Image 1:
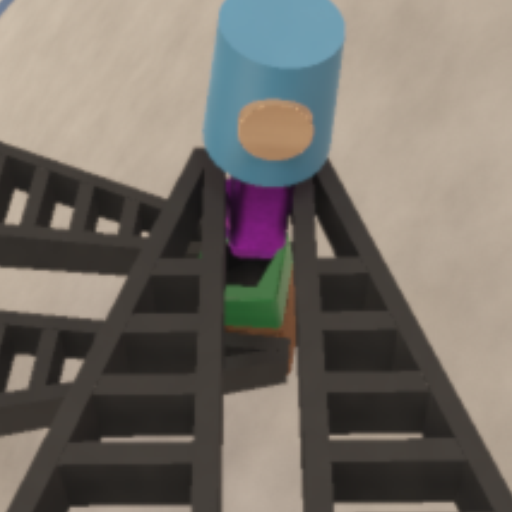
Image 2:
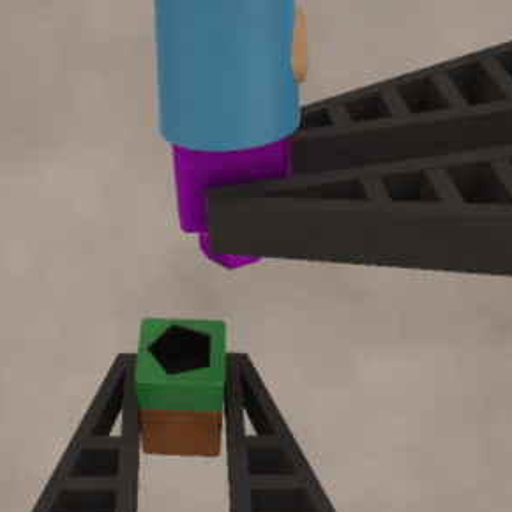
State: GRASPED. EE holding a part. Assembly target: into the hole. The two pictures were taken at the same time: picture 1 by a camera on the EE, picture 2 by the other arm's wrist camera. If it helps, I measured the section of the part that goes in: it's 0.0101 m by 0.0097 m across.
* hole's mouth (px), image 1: (239,262)
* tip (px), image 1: (252,239)
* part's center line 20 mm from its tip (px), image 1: (266,137)
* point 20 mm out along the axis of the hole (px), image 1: (221,180)
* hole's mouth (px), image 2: (181,349)
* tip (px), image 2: (234,255)
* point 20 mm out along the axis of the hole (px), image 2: (179,261)
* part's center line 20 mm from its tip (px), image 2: (229,126)
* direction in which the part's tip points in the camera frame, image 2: [0.07, 0.72, 0.69]
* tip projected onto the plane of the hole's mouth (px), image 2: (230,326)
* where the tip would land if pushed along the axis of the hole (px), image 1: (265,304)
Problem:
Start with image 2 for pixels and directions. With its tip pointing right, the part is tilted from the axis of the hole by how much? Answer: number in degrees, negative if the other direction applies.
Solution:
4.5
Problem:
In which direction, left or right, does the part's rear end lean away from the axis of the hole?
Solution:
left
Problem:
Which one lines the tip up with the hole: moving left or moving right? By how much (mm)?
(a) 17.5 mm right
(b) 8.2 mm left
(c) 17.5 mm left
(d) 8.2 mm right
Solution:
b
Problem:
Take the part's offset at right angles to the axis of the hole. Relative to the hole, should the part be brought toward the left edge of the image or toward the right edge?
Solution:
It should be brought toward the left edge.
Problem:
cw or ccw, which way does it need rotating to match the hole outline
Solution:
cw
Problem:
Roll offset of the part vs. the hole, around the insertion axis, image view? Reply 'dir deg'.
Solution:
ccw 9.3
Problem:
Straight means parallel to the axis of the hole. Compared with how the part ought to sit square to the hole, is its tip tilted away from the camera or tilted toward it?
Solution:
Toward it
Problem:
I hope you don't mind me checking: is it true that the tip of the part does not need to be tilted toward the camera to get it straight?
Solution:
Yes
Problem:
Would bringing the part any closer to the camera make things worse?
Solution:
No
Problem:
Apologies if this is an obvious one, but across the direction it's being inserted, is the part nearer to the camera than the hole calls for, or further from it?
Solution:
further
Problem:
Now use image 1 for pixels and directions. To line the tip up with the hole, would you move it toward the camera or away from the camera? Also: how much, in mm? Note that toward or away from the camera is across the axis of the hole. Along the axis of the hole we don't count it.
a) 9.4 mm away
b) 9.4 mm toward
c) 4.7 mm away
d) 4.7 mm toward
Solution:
a
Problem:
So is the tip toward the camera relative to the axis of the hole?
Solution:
yes
